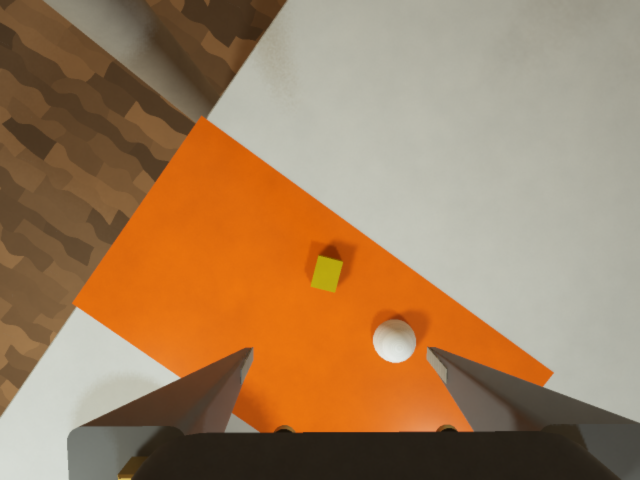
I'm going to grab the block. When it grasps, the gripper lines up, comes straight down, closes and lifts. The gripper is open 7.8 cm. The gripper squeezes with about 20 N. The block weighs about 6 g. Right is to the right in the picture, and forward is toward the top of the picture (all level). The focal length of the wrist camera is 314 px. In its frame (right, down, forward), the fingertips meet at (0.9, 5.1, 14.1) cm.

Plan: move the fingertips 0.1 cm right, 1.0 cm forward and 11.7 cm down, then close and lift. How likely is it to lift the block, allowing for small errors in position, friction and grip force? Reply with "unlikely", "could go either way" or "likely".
unlikely

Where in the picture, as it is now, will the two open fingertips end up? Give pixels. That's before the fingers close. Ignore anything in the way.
(283, 281) and (378, 281)
